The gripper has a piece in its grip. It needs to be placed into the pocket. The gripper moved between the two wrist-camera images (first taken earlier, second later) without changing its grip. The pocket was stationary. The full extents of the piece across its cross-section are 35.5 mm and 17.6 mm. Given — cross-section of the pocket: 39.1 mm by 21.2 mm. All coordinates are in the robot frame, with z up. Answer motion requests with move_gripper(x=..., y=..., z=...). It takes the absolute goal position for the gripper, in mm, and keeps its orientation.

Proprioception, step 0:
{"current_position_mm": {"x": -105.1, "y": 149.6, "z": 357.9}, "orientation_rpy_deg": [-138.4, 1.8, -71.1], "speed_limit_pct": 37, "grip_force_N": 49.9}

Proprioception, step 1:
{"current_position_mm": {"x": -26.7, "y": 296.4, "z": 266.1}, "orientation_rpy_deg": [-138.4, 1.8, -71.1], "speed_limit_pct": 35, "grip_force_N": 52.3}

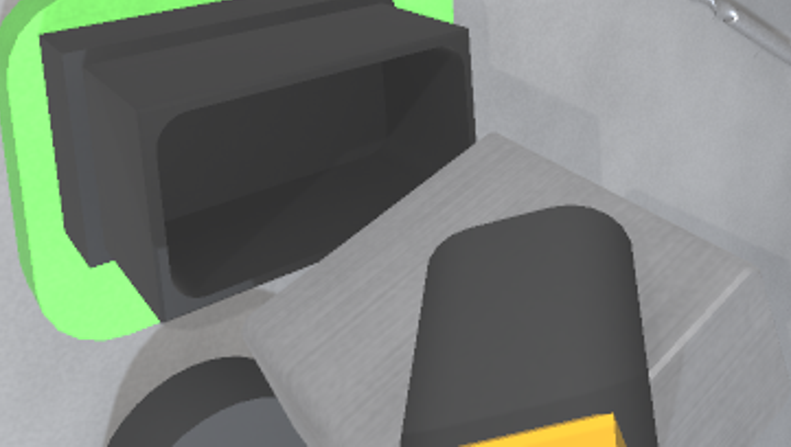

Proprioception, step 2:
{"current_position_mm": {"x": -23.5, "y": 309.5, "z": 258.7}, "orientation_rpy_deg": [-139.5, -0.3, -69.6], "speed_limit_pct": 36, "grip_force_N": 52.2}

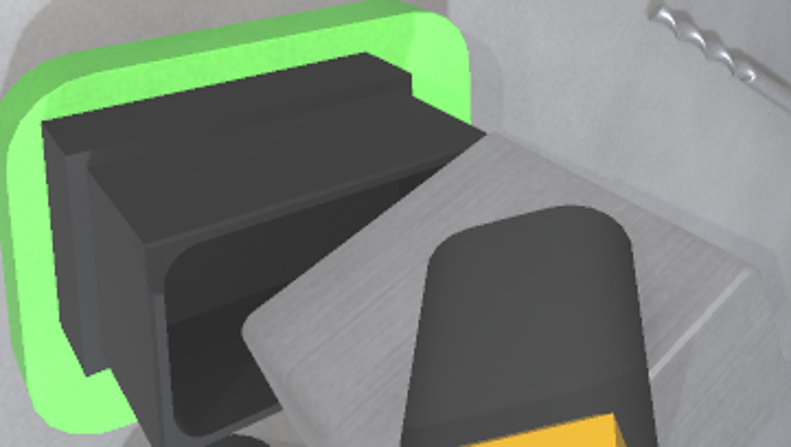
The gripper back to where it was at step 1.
move_gripper(x=-26.7, y=296.4, z=266.1)
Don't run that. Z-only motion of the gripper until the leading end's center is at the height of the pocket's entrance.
move_gripper(x=-23.5, y=309.5, z=256.8)
